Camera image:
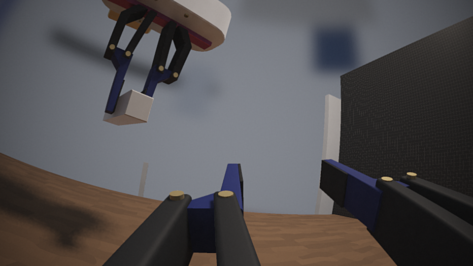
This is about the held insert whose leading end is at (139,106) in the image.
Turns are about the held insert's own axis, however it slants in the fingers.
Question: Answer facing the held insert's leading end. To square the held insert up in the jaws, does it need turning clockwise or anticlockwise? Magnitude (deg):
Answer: 0.0 degrees
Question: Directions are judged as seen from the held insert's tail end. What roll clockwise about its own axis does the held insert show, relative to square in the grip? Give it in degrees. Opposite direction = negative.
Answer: 0.0
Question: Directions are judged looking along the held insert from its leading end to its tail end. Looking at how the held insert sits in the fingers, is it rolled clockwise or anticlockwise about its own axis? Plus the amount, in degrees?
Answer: 0.0 degrees
